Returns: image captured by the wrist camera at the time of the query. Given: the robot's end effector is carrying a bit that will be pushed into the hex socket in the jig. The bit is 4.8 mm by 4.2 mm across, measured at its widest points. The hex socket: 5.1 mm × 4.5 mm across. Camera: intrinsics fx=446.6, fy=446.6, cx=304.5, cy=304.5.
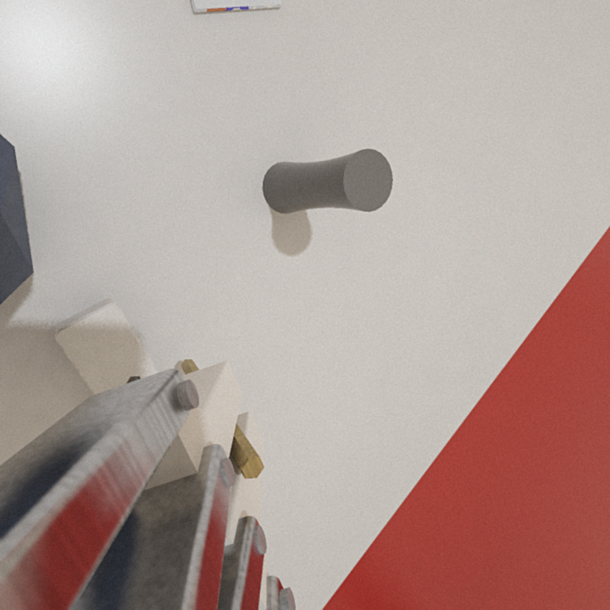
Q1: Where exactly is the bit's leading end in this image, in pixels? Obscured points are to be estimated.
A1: (187, 364)

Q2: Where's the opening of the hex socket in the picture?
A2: (134, 383)

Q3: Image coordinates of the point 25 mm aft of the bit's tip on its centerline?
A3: (201, 386)

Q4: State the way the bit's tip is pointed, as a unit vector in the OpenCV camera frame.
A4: [-0.40, -0.13, 0.91]

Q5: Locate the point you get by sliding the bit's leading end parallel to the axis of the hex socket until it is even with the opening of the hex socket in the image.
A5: (186, 363)

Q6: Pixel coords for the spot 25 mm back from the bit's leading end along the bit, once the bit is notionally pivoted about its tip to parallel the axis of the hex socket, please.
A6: (209, 390)

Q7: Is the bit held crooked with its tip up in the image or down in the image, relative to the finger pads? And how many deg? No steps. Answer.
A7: 0°

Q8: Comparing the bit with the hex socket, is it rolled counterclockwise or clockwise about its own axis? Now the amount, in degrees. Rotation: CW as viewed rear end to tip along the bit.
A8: 5° clockwise

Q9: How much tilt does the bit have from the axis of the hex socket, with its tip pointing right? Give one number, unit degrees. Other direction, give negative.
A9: 5

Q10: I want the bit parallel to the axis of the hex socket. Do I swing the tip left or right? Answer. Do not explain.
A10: Left

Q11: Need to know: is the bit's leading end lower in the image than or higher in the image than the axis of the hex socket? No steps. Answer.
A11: Higher

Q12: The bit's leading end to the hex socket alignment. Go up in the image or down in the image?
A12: Down

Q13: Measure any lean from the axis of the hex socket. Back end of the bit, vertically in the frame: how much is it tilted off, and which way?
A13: 4°, up

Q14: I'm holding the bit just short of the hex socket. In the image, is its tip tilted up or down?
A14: Down
